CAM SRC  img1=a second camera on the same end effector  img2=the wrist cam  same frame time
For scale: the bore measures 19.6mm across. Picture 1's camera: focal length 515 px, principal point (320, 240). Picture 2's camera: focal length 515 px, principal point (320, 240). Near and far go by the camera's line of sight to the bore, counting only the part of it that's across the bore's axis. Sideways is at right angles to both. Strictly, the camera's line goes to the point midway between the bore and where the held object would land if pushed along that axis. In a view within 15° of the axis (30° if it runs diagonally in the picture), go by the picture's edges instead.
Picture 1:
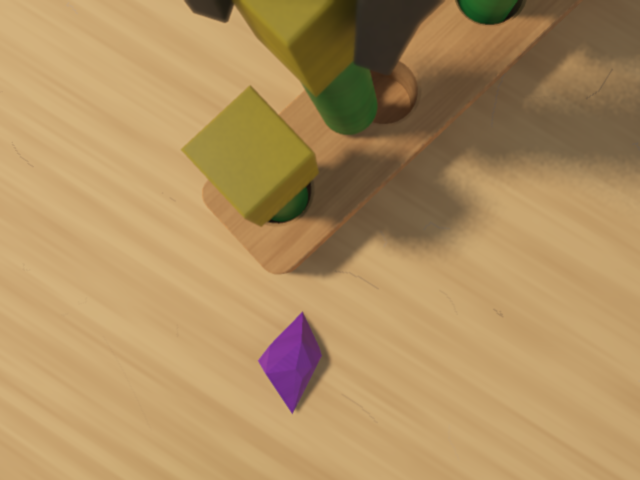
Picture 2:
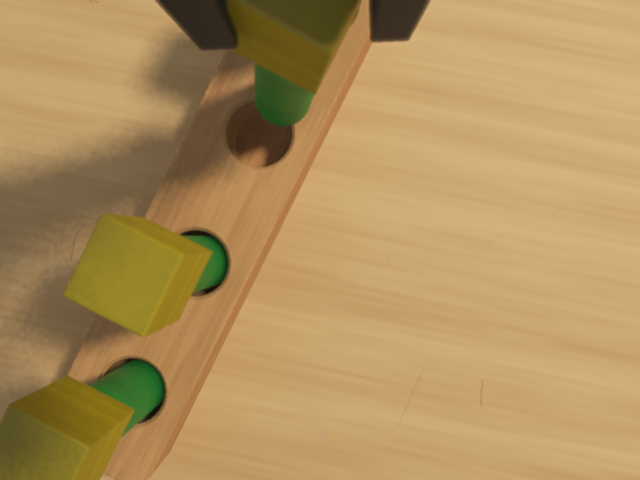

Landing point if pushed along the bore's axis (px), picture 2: (284, 101)
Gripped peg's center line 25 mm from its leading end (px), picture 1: (334, 71)

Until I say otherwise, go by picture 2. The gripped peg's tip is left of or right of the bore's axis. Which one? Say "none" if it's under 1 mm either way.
Right

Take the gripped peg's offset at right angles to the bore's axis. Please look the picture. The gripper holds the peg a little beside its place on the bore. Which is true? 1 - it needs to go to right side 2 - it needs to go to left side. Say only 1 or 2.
2

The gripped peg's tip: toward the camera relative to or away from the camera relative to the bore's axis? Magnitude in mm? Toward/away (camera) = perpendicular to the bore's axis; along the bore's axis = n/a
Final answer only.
4.4 mm away

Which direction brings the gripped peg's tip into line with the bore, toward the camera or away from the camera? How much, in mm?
4.4 mm toward
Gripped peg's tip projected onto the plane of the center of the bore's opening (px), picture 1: (348, 110)
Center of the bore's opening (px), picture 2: (258, 133)
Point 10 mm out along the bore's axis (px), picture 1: (387, 76)
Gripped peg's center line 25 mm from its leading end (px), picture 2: (288, 66)
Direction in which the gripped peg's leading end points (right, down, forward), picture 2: [-0.13, 0.02, 0.99]
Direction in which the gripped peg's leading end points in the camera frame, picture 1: [0.19, 0.08, 0.98]
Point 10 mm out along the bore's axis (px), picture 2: (252, 125)
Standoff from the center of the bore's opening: 3.2 mm

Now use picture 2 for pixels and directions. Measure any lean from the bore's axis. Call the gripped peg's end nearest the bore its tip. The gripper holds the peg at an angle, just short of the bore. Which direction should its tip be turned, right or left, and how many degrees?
Right, 9 degrees

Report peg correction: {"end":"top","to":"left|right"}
{"end":"top","to":"left"}
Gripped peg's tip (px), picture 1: (349, 107)
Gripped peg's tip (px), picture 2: (282, 98)
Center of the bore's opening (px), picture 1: (384, 89)
